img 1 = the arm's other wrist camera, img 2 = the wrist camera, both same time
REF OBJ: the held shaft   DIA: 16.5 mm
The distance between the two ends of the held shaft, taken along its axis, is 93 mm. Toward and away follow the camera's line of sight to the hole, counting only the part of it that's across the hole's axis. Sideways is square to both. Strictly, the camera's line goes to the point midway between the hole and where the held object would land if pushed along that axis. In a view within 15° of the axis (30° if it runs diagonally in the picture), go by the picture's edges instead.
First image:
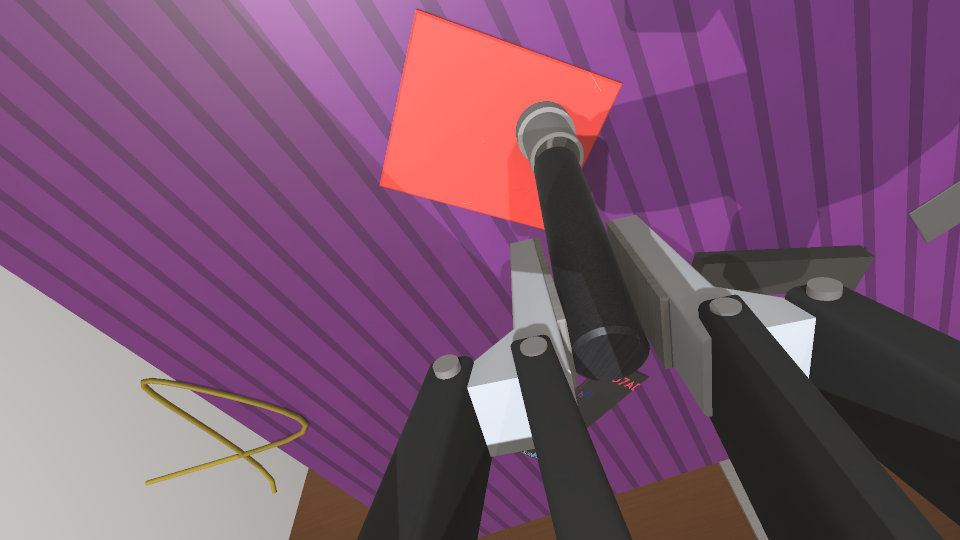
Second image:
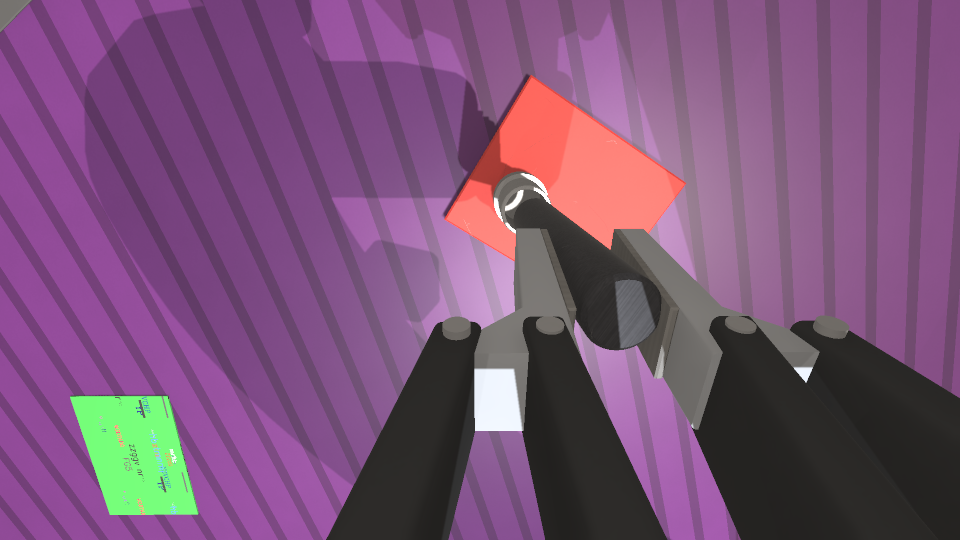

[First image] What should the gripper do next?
Swing the held shaft's rear end 4° right, pivoting on its tip. Shift the held shaft 2 mm right and 2 mm away from the camera. Then guide it straight in.
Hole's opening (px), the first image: [557, 159]
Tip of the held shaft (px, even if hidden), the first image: [556, 167]
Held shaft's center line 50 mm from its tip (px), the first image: [577, 241]
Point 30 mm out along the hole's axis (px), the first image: [573, 194]
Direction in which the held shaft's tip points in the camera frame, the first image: [0.01, -0.61, 0.79]
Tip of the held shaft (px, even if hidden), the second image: [534, 219]
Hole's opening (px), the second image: [526, 211]
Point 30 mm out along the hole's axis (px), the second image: [536, 227]
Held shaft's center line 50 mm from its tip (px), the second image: [566, 253]
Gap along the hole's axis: 9 mm
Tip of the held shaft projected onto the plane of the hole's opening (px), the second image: [531, 214]
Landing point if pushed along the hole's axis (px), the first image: [551, 157]

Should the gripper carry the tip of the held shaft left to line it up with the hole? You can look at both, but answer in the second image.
Yes
